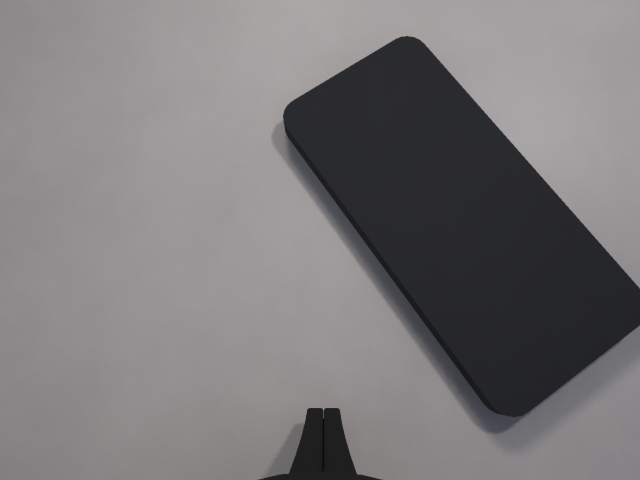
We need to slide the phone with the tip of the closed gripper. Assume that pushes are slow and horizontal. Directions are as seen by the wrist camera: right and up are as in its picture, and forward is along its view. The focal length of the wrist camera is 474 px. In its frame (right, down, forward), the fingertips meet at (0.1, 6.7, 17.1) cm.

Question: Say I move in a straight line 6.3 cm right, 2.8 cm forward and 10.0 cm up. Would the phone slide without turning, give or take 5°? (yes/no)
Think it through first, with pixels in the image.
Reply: The push goes from (323, 425) to (473, 160).
In the image, it goes mostly up.
The center of mass is at (451, 208).
The push's line passes through the center of mass.
Pushing up, through the center of mass, slides it with almost no turn.
Answer: yes
